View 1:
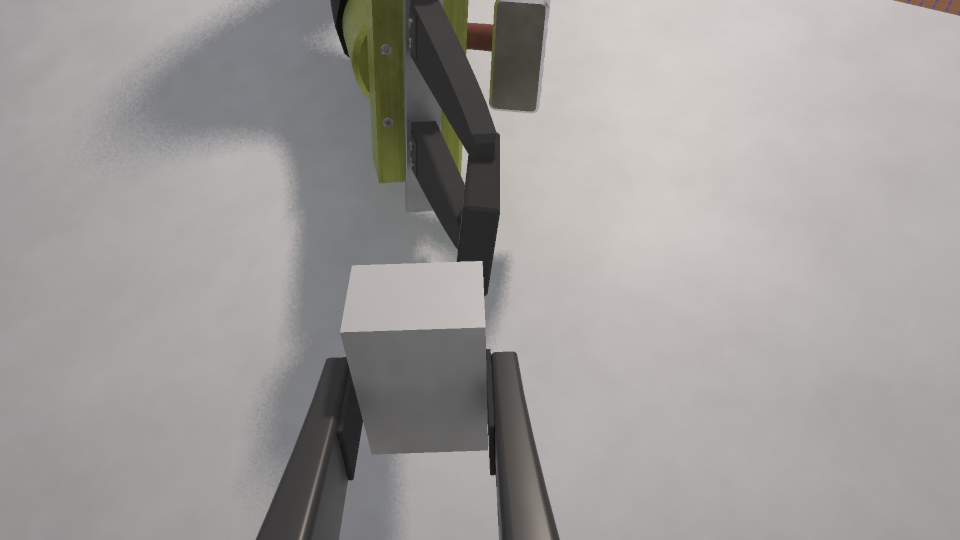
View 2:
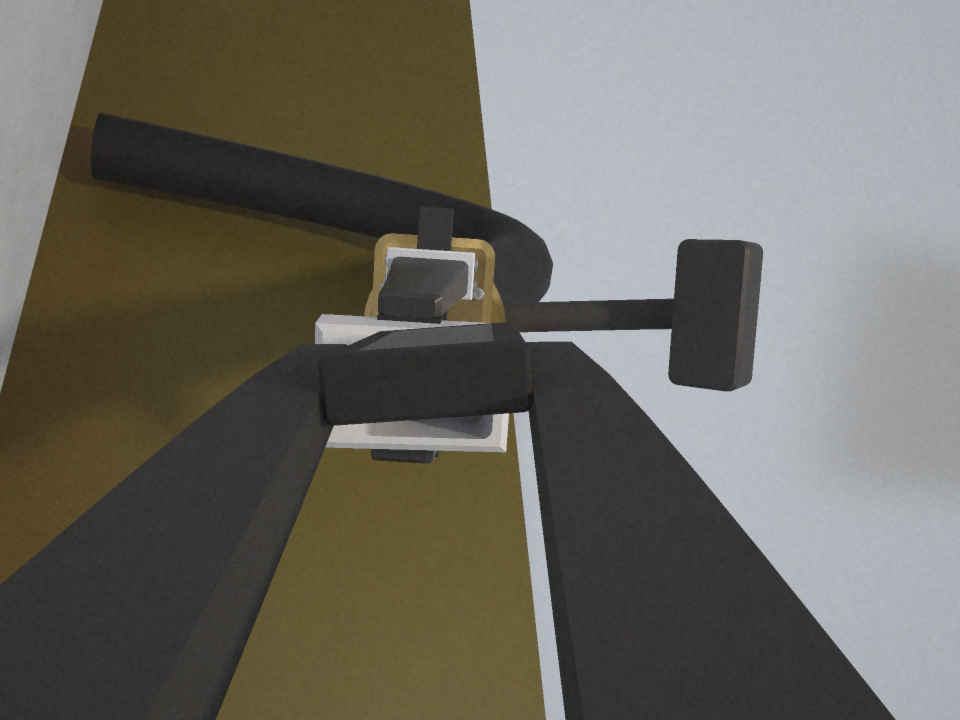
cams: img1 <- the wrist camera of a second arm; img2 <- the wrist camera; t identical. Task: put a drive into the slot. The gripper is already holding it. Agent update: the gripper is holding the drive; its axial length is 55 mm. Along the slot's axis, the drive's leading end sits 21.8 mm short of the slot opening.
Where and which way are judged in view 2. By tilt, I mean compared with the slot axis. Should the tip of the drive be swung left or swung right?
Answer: It should be swung left.
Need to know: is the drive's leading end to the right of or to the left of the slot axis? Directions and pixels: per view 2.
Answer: right
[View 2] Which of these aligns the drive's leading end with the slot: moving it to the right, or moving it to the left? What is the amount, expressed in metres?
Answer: 0.0027 m left
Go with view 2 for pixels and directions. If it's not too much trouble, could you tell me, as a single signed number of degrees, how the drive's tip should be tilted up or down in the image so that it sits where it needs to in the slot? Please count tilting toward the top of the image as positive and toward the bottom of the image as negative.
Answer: +4°
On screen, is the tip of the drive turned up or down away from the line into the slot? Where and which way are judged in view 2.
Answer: down
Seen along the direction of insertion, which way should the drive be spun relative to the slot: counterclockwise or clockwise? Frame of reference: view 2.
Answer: It should be spun clockwise.
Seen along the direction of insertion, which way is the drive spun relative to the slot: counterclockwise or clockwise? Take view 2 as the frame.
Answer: It's spun counterclockwise.
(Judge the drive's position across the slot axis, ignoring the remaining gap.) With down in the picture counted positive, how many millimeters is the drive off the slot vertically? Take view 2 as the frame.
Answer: -19.1 mm
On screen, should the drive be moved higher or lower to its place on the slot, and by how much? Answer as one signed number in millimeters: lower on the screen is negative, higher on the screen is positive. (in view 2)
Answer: -19.1 mm
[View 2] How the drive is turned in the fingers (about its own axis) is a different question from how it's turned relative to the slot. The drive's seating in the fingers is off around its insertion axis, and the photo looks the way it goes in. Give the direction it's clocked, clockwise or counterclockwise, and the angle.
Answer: counterclockwise, 3°
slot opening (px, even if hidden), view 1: [403, 317]
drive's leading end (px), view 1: [475, 254]
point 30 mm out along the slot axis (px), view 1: [409, 241]
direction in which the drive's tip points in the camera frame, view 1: [-0.03, 0.57, -0.82]
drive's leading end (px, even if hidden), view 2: [446, 349]
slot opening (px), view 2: [428, 413]
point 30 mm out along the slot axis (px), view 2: [438, 447]
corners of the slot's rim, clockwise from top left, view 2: [363, 386], [494, 391], [491, 439], [361, 435]
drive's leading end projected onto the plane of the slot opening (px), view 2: [438, 336]
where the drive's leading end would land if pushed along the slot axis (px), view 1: [477, 310]
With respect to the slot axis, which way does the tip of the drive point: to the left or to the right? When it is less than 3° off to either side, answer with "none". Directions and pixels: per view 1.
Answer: left
